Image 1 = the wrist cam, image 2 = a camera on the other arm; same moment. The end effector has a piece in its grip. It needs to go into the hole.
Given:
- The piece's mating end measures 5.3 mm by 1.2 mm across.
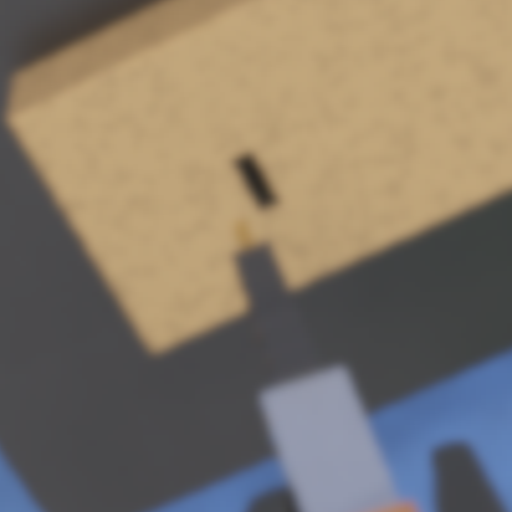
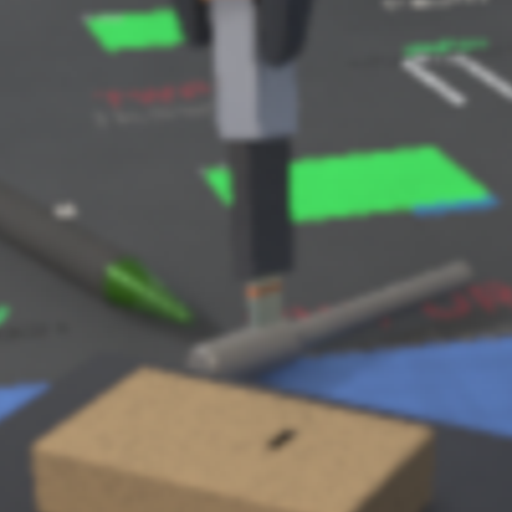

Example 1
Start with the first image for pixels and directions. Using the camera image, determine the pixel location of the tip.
(245, 243)
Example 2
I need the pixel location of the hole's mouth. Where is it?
(256, 181)
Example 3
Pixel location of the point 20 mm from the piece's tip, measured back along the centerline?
(295, 374)
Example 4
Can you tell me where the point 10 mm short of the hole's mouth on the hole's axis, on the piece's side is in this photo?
(260, 228)
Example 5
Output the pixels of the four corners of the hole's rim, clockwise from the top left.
(233, 161), (250, 152), (278, 201), (261, 210)
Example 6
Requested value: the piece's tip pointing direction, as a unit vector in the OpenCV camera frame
[-0.26, -0.54, 0.80]
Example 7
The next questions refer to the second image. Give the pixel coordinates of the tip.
(266, 324)
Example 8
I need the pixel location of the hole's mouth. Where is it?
(281, 439)
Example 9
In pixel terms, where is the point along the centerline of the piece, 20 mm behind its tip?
(260, 178)
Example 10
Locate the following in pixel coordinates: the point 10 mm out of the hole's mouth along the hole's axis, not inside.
(280, 376)
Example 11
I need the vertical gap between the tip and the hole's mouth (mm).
19.3
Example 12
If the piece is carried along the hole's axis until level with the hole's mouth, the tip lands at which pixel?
(269, 450)
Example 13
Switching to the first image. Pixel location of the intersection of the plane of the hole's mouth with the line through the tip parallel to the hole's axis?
(237, 151)
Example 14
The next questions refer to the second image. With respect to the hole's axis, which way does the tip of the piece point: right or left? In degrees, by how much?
1.1° right
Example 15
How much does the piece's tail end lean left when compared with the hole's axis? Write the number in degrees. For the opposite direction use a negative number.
1.1
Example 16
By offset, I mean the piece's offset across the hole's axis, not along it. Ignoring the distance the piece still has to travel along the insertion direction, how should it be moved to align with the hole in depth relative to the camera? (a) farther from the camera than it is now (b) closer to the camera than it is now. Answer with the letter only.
a
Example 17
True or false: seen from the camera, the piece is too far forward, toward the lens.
True
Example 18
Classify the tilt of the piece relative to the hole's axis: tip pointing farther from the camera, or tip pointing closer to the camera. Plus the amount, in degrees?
10.9° closer
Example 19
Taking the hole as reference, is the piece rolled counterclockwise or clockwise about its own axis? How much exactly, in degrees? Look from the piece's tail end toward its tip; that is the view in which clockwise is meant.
12.7° clockwise
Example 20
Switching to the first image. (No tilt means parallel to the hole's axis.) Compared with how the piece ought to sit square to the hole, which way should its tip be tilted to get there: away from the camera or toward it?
Away from the camera
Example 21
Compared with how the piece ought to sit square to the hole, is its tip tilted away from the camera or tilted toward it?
Toward it
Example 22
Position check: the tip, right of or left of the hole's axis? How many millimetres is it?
1.5 mm left
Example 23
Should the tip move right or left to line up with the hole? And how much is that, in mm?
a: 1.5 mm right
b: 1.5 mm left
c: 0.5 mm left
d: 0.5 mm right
a
